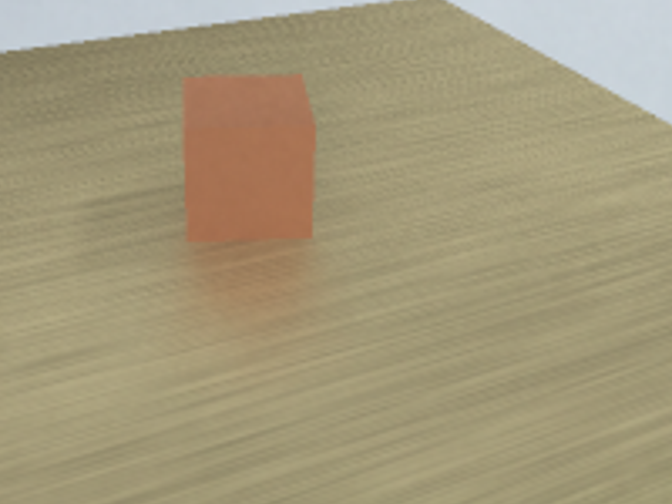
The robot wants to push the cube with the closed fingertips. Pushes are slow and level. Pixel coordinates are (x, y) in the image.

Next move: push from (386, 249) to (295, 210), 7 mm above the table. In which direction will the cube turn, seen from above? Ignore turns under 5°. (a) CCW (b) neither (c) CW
b
